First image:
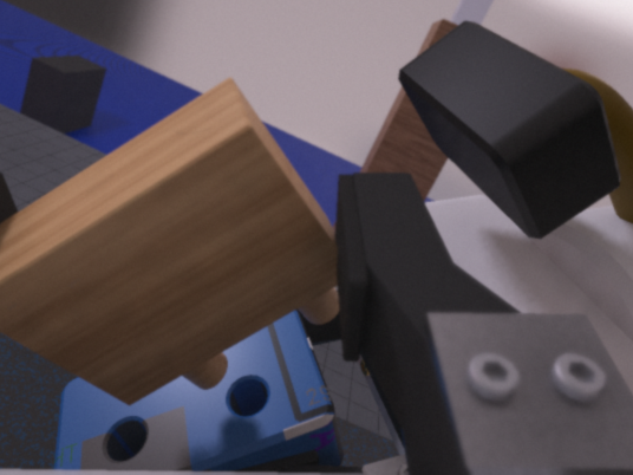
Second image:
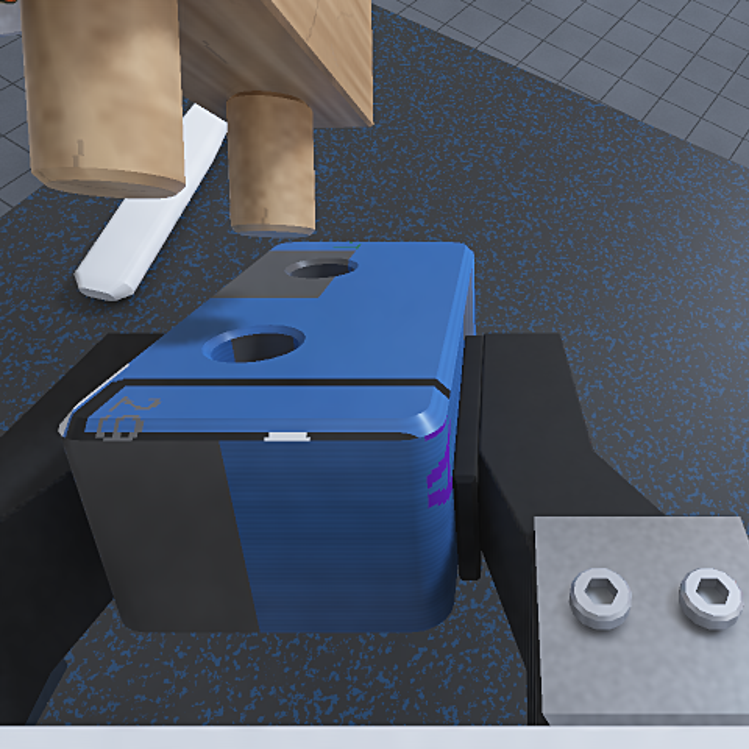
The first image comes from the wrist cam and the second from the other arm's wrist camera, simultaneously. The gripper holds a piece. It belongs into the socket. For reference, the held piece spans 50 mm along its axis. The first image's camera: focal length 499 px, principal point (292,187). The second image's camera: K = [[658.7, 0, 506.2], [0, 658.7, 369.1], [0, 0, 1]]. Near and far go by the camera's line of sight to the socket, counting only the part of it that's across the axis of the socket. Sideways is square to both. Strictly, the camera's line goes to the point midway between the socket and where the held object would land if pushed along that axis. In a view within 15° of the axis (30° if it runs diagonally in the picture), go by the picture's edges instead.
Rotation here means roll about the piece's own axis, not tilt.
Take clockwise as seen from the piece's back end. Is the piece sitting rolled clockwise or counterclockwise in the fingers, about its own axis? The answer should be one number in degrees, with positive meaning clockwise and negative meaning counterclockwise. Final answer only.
-18
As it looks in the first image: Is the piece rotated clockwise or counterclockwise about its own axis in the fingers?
counterclockwise
